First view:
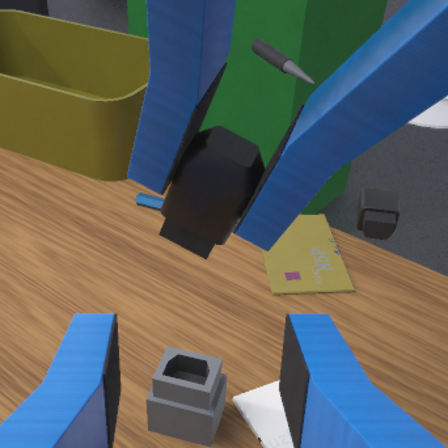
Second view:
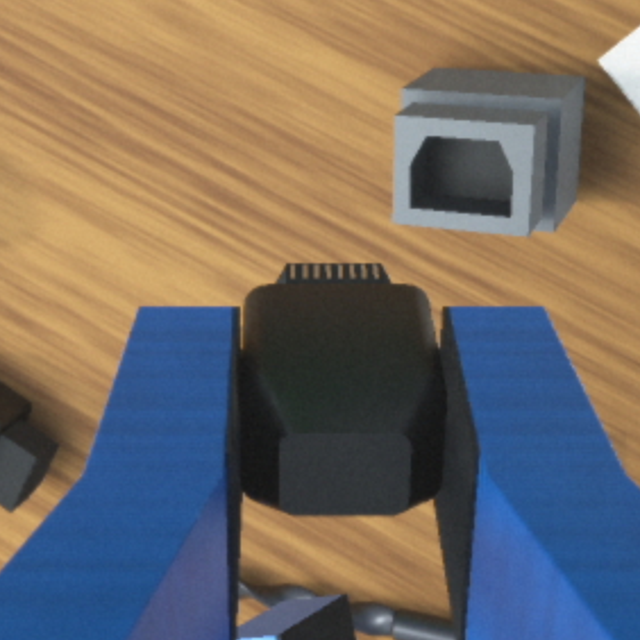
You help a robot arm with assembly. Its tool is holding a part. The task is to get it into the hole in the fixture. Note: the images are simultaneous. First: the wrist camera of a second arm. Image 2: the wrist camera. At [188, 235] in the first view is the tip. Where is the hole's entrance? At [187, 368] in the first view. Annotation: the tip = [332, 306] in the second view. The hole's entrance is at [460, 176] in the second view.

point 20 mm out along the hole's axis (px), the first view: [188, 328]
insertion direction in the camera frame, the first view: [0.00, 0.71, 0.71]
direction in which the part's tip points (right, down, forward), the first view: [-0.29, 0.49, 0.82]
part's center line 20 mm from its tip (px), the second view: [339, 395]
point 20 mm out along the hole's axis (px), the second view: [424, 210]
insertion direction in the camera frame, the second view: [0.36, -0.35, 0.87]
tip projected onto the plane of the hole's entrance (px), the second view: [460, 182]
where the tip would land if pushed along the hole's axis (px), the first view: [187, 370]

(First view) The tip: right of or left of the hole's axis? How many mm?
left, 0.2 mm

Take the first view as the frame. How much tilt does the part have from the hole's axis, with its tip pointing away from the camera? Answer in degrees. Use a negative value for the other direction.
+14

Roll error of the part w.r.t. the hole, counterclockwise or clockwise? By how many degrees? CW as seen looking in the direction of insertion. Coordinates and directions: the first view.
clockwise, 2°

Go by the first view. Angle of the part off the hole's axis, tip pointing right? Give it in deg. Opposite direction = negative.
-18

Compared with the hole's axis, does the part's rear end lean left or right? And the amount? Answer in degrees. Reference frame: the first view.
right, 18°

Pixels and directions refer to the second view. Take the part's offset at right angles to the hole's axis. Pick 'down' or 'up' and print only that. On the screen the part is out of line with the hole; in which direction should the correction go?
up

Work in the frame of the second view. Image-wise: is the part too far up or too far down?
Too far down

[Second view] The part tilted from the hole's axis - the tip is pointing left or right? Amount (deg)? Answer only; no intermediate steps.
left, 21°

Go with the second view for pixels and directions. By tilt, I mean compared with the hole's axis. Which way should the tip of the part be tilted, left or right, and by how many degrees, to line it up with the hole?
Right, 21 degrees
